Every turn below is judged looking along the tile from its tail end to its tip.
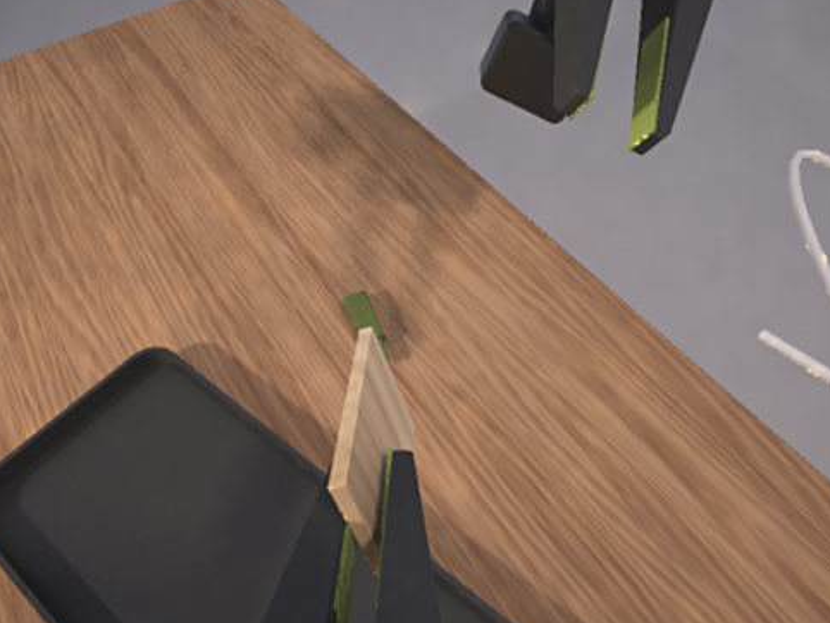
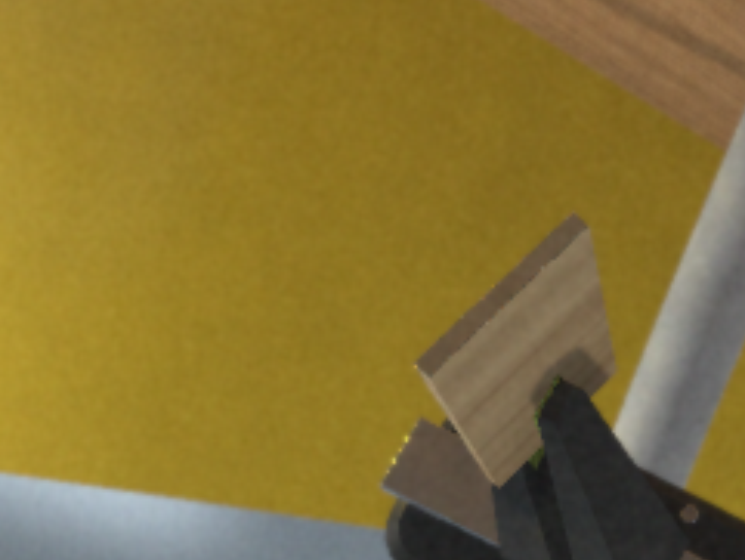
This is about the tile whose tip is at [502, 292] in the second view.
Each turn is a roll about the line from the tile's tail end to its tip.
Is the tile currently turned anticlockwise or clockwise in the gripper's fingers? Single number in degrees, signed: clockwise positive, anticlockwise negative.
-16
